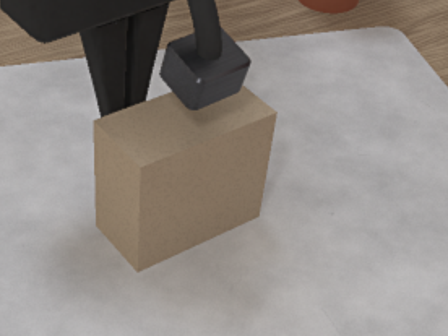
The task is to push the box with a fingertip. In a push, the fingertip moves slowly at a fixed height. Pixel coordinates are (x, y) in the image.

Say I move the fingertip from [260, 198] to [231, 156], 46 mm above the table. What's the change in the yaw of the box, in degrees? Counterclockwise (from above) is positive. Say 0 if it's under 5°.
23
